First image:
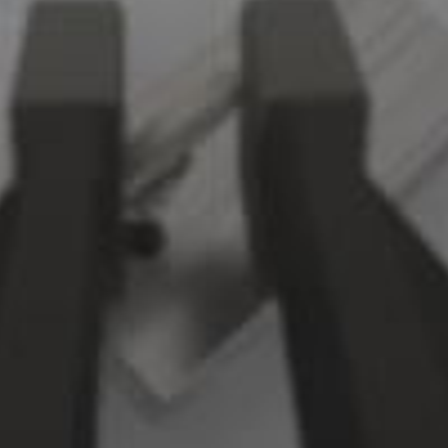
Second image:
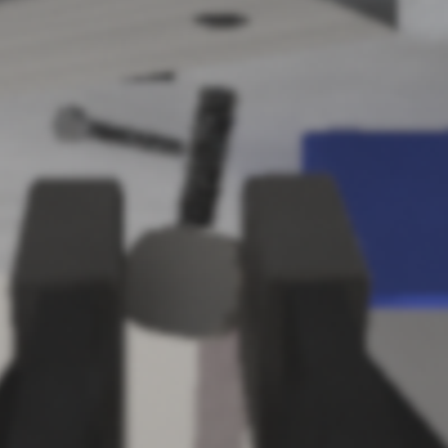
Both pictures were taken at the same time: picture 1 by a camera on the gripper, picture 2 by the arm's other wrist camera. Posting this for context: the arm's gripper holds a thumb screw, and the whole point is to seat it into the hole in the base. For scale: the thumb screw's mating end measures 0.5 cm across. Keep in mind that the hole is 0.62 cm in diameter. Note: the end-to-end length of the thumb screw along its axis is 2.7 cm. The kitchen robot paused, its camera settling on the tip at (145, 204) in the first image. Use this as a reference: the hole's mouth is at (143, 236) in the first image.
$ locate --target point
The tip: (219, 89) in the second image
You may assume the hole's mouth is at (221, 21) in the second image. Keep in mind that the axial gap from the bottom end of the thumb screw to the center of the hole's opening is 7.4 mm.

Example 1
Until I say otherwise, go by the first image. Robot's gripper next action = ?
Tilt the thumb screw's tail end 8.4° left, pivoting on its tip. Shift the thumb screw 1 mm closer to the camera. Then guide it straight in.

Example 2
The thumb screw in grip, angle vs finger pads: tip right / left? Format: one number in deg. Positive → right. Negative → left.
-11.8
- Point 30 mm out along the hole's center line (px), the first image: (156, 134)
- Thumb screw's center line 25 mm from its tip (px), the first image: (191, 112)
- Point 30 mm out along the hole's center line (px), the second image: (213, 295)
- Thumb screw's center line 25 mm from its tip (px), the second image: (177, 314)
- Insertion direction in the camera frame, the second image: [0.04, -0.96, 0.29]
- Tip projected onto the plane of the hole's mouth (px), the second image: (221, 24)
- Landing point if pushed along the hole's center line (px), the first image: (142, 226)

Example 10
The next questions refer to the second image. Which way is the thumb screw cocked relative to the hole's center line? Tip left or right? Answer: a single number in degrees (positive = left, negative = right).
-8.5

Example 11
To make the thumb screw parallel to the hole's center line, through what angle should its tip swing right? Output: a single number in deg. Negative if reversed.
-8.5
